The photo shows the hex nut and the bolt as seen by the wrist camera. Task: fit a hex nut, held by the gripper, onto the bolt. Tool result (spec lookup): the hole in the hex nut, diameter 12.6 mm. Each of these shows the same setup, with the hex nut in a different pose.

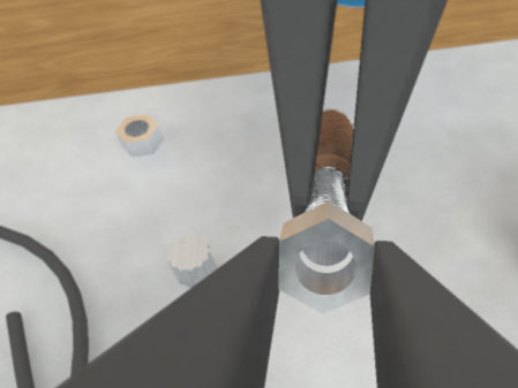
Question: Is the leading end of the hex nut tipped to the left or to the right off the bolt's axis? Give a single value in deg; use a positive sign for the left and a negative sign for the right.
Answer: 0

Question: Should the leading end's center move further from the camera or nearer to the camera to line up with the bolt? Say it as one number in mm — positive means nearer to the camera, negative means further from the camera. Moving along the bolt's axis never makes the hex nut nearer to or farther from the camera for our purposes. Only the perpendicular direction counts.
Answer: 0.0
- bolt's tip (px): x=326, y=244
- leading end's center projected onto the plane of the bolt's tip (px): x=326, y=244

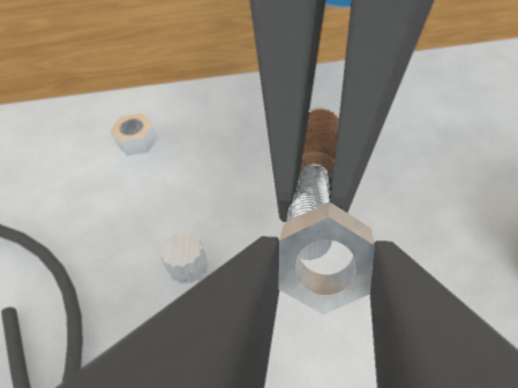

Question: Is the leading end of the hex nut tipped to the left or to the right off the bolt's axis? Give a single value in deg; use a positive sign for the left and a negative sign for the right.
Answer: 0

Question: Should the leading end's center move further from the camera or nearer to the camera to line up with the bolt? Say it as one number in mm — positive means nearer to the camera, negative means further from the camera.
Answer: -0.4
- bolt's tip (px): x=308, y=238
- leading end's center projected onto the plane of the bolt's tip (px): x=326, y=238

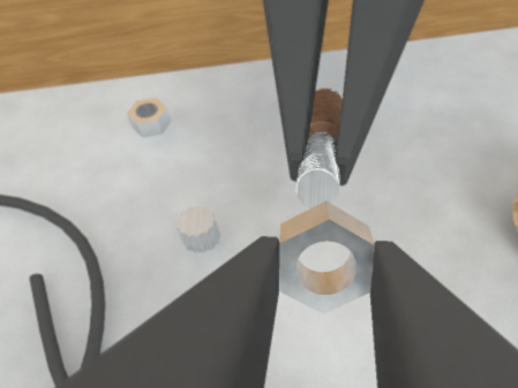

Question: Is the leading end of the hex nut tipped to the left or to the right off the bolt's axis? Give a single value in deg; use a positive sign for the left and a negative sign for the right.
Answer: 4

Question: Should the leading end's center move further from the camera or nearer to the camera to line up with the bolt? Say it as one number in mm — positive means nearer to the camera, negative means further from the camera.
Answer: 3.2
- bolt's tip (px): x=317, y=189
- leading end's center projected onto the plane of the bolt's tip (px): x=325, y=201

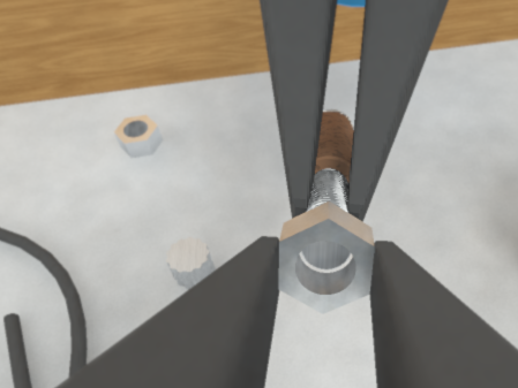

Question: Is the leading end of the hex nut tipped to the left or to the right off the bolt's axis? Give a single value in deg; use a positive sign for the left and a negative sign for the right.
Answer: 0

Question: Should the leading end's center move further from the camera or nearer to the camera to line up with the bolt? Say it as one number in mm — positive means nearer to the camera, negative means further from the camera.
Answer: 0.0
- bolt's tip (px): x=326, y=247
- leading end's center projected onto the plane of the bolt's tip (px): x=326, y=247

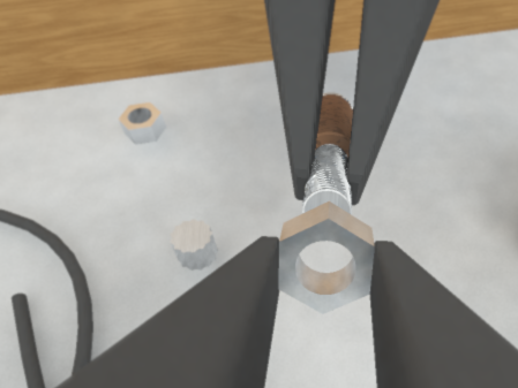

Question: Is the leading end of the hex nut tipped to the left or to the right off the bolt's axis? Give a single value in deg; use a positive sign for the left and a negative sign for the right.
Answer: 0

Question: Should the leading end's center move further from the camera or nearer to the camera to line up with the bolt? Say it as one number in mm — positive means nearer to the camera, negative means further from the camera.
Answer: 4.7
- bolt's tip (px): x=327, y=213
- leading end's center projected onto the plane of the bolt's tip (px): x=326, y=231

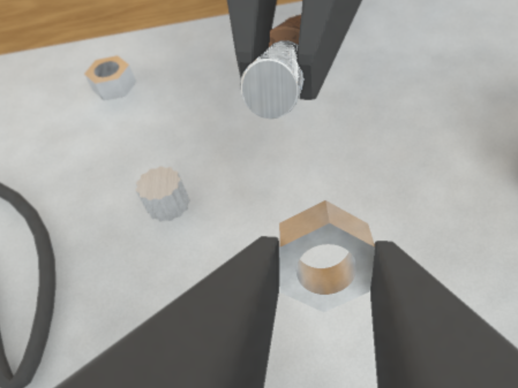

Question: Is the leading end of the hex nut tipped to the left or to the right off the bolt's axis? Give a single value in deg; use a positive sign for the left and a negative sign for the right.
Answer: 7

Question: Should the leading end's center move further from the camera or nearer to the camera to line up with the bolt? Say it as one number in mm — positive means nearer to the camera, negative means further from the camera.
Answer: 28.8
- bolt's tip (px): x=269, y=89
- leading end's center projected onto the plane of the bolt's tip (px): x=322, y=237

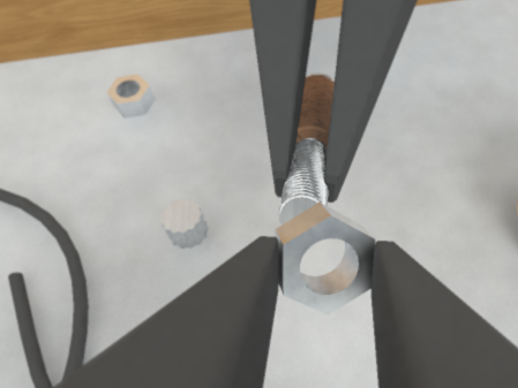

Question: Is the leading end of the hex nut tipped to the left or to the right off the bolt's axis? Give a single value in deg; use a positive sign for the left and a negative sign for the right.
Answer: 15

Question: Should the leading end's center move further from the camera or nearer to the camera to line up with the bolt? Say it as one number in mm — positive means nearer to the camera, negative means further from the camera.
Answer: 0.8
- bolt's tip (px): x=302, y=217
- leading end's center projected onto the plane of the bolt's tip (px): x=319, y=222

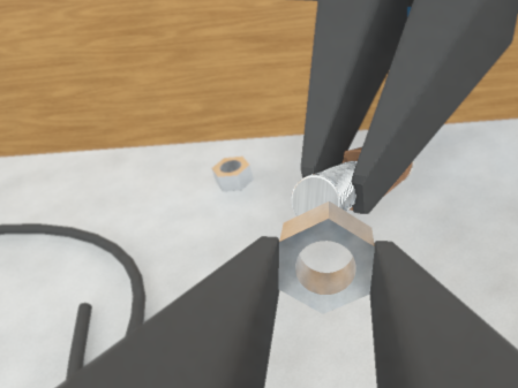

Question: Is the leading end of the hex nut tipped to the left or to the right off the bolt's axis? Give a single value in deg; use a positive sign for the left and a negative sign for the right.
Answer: 14

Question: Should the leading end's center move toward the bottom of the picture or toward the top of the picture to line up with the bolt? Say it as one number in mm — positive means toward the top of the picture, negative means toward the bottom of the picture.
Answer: 9.5
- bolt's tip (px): x=314, y=201
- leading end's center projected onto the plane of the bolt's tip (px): x=331, y=243
